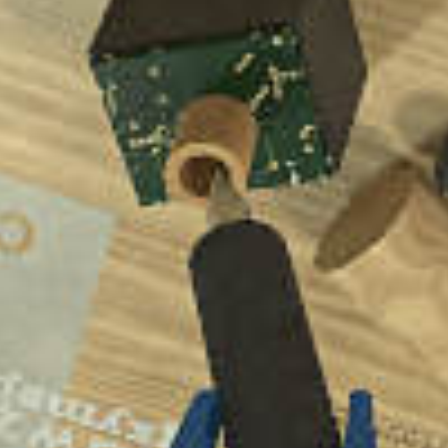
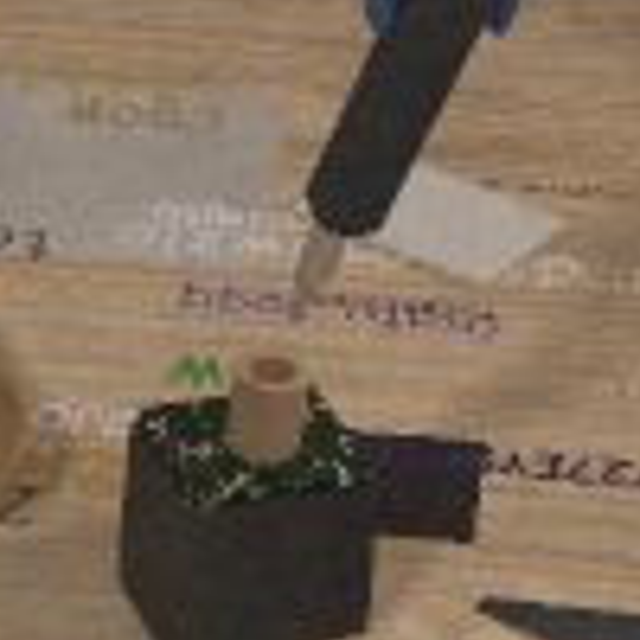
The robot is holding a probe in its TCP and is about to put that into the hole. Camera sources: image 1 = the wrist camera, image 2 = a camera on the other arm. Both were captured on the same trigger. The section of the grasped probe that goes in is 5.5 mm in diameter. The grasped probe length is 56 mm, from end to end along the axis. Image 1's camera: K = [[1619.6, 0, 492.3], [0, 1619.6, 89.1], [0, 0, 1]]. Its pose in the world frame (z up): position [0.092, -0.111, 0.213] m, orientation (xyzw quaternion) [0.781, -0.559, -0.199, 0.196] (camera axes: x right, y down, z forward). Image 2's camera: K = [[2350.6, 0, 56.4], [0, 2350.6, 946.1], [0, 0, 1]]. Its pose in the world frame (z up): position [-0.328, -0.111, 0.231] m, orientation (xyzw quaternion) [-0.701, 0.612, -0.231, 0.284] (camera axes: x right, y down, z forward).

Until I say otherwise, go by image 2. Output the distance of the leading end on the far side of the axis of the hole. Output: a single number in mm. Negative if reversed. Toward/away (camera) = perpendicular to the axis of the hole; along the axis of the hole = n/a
5.1

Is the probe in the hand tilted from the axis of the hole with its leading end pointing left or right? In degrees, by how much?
left, 16°

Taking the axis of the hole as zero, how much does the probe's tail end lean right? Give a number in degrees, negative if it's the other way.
16

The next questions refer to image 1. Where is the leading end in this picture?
[217, 173]

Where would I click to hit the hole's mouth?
[205, 177]

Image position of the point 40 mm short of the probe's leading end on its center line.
[270, 388]

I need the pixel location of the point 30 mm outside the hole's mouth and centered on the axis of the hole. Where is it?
[165, 322]

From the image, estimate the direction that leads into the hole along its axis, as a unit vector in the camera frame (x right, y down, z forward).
[0.00, -0.52, 0.86]

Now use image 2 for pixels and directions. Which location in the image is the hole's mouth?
[272, 369]

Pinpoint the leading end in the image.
[290, 316]

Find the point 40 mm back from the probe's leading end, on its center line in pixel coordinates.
[416, 58]

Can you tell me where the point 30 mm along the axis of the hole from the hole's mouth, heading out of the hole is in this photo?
[301, 171]

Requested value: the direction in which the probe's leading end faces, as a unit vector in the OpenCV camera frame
[-0.34, 0.66, 0.67]

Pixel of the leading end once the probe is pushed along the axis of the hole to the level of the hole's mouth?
[285, 352]

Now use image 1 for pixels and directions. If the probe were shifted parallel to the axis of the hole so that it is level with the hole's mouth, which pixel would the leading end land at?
[224, 148]

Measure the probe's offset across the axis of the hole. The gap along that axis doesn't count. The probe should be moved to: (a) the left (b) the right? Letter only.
a

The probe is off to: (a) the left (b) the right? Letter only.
b
